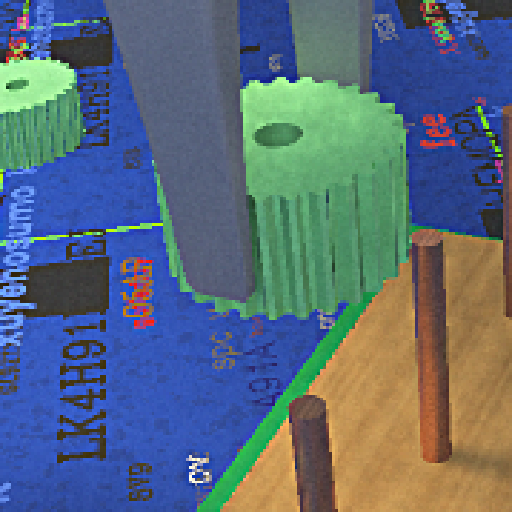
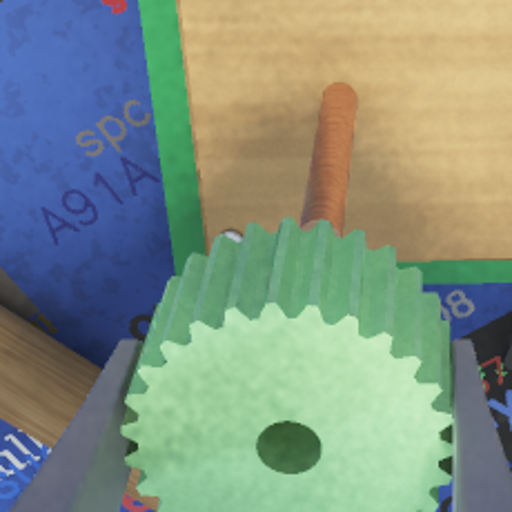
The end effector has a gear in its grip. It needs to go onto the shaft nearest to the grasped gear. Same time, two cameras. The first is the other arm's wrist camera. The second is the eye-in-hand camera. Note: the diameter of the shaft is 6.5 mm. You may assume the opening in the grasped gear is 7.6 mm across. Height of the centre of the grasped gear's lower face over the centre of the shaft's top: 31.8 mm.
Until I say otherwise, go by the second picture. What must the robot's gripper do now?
It's lined up and straight, so push it straight on.
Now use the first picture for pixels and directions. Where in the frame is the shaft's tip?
(307, 406)
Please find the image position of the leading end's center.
(289, 249)
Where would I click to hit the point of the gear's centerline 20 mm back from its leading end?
(278, 137)
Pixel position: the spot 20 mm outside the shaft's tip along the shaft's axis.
(296, 310)
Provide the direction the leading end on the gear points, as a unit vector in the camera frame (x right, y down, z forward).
[0.05, 0.86, 0.51]
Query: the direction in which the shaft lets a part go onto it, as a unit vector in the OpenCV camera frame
[0.05, 0.86, 0.51]
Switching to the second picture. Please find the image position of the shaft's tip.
(319, 240)
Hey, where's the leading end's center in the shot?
(303, 353)
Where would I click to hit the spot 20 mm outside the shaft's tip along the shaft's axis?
(309, 307)
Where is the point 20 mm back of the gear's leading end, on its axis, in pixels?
(289, 445)
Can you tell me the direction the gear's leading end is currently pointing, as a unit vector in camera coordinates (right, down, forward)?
[0.00, -0.56, 0.83]
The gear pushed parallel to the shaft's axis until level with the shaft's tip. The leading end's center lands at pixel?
(319, 238)
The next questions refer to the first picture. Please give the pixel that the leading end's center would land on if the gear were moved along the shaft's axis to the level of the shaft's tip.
(306, 406)
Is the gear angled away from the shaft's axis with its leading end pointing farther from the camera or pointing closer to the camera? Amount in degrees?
farther, 0.1°
